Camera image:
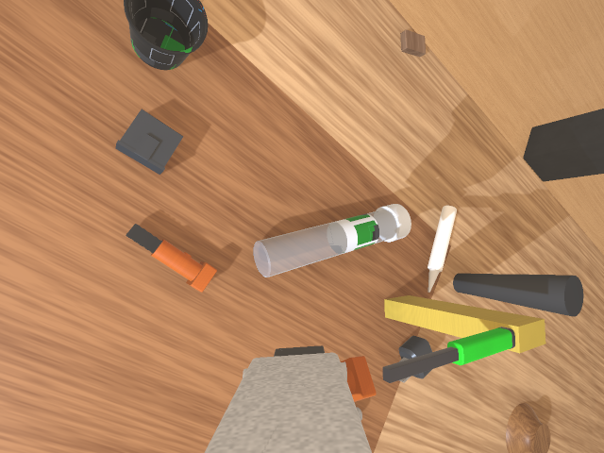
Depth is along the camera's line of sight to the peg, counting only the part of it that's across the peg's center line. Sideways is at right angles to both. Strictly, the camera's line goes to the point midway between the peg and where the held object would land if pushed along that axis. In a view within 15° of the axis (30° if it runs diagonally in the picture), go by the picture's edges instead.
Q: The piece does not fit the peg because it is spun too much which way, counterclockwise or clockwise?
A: counterclockwise
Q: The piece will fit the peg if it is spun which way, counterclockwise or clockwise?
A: clockwise
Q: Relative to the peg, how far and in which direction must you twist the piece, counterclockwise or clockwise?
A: Twist it 31° clockwise.
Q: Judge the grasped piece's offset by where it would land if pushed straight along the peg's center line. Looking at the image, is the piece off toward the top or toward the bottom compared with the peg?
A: It's off toward the top of the image.
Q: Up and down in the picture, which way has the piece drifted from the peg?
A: Up
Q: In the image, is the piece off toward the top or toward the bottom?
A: Top
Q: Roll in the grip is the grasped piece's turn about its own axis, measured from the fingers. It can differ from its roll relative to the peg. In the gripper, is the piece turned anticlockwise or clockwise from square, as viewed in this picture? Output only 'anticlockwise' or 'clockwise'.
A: anticlockwise
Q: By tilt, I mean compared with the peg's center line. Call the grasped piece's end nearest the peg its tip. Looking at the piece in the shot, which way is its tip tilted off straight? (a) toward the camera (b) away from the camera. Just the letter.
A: b
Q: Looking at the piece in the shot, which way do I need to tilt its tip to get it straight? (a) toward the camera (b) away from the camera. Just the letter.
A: a
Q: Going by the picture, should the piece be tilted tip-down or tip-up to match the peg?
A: tip-up
